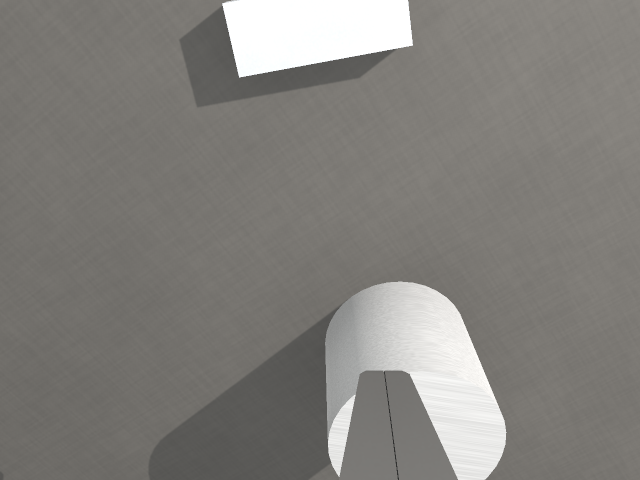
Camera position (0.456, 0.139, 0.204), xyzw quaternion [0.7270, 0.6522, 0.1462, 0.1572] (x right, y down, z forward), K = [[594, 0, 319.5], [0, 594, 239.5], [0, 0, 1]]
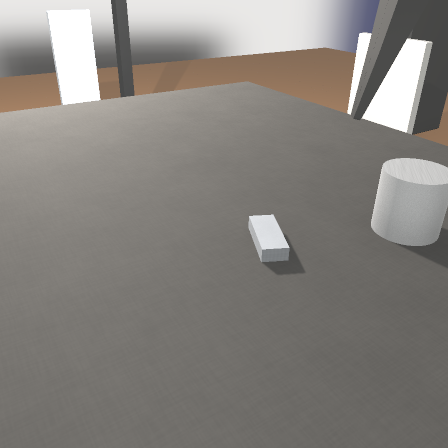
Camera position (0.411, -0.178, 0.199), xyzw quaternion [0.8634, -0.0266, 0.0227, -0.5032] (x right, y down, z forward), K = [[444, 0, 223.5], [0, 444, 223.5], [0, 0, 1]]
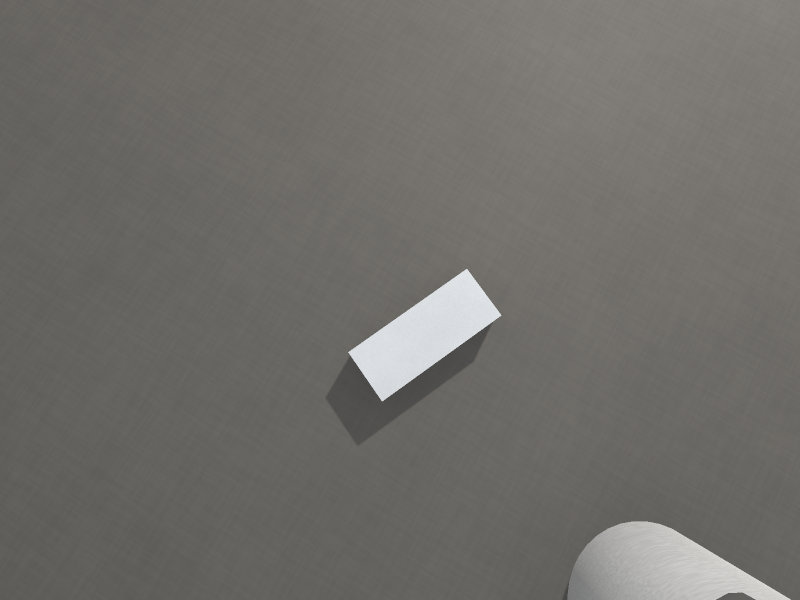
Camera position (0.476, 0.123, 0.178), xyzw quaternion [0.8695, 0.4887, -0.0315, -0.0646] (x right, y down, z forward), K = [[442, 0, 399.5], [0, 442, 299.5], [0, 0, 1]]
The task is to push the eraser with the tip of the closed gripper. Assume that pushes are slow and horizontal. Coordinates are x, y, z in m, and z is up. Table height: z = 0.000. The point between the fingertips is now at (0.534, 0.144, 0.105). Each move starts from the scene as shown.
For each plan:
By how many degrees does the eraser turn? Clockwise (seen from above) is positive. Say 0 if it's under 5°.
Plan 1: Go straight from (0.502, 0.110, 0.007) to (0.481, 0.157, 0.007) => -8
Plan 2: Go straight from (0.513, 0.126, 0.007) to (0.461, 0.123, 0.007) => 43
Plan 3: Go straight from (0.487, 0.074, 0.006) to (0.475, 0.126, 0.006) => 0
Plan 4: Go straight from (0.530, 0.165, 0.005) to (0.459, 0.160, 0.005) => -39
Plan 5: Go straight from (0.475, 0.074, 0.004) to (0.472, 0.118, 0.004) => 0
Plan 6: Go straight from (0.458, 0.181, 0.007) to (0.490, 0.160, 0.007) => 28
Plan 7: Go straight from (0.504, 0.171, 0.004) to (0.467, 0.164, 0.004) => -25
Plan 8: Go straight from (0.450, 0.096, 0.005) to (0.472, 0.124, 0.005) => -29
